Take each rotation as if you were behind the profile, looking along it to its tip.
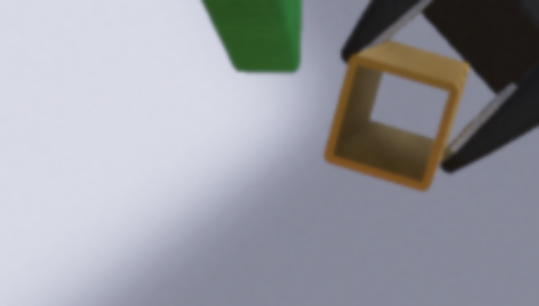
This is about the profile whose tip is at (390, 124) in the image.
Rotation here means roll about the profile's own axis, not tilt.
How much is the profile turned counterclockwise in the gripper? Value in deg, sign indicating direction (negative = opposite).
-32
